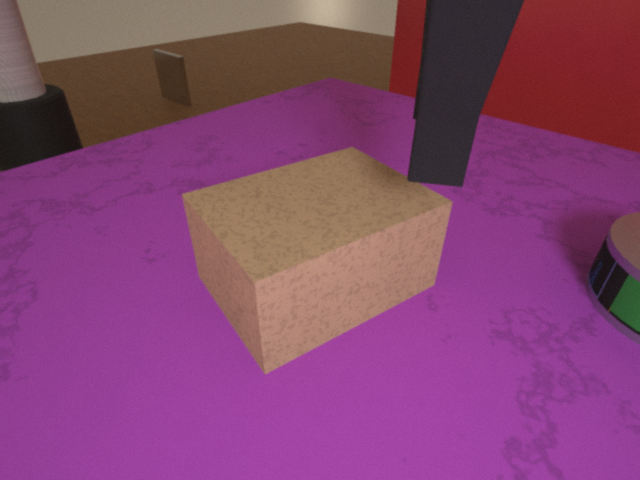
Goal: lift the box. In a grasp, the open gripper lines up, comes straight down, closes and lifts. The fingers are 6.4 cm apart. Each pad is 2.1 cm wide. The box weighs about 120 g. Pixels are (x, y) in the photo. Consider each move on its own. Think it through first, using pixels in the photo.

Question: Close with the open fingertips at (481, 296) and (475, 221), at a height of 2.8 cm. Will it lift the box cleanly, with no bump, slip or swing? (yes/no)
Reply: Way in: clear.
Between the pads: nothing. They close 0.7 cm to the side of it.
Answer: no

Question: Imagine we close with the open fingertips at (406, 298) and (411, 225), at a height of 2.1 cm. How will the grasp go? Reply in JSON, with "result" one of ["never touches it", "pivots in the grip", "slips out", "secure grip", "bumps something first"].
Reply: Way in: clear.
The fingers overlap it by 3.4 cm from their tips.
They meet a corner or a slope.
That's too steep for friction to hold.
Answer: {"result": "slips out"}
